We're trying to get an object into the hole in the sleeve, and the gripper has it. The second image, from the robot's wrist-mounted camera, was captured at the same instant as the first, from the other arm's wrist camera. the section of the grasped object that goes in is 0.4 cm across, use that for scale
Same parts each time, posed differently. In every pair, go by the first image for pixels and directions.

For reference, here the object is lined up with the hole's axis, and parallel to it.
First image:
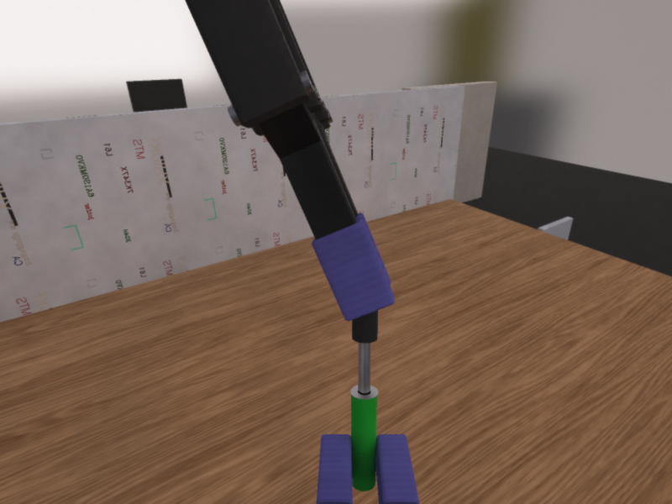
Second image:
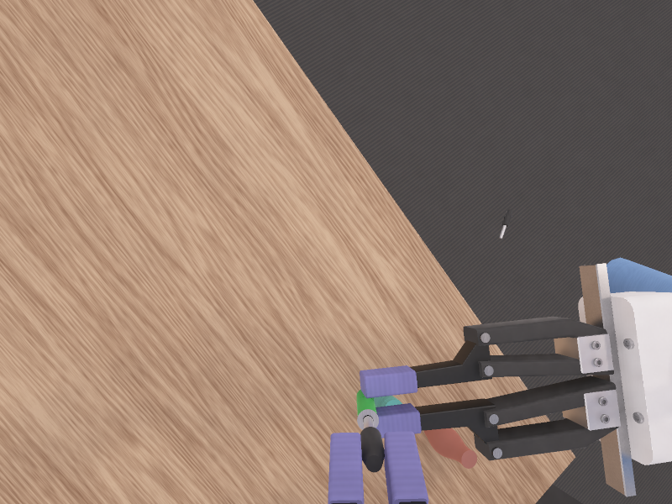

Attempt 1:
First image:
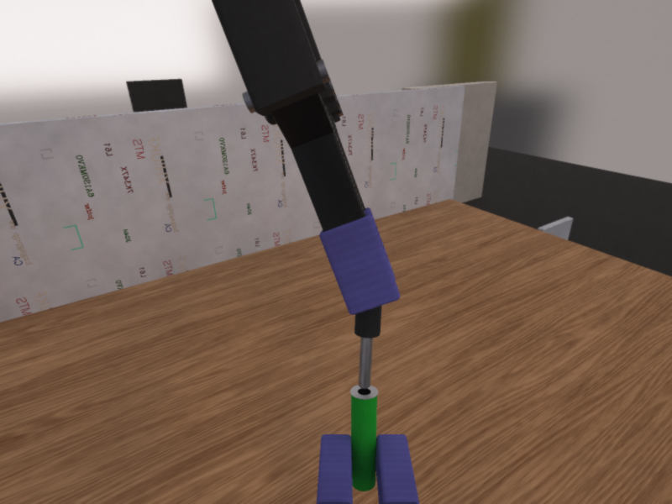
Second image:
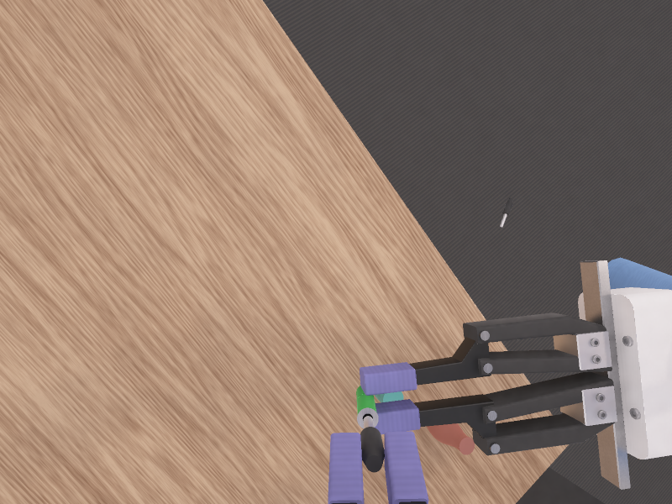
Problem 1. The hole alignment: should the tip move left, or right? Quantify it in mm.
0.0 mm
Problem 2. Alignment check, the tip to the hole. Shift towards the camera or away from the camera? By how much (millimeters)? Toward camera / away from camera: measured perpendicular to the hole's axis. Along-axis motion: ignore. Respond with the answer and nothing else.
0.0 mm
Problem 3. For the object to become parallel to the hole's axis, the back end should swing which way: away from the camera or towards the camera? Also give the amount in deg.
0°
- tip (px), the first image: [364, 386]

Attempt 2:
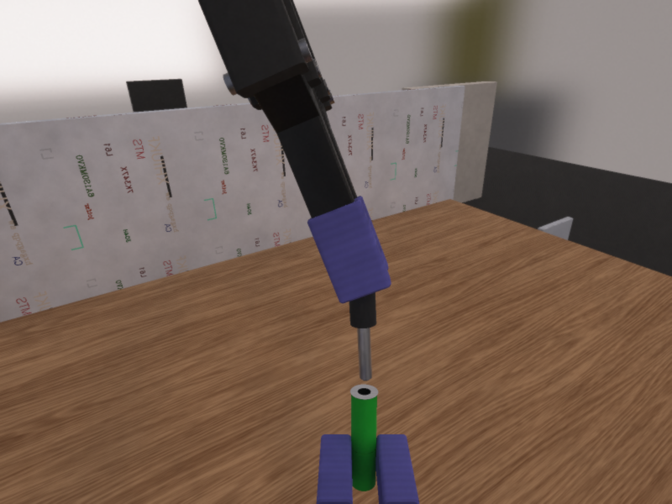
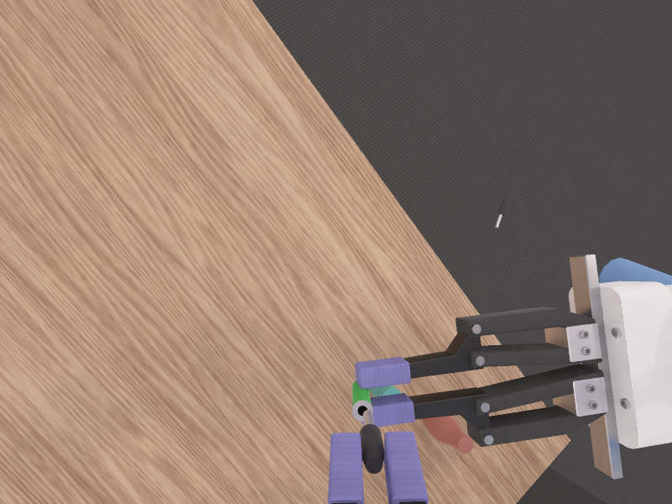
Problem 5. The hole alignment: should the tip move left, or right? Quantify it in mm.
0.5 mm left
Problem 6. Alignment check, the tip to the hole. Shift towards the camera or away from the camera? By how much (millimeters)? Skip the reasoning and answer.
1.9 mm away
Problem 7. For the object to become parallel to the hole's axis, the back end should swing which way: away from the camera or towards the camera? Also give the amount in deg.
0°
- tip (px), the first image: [365, 378]
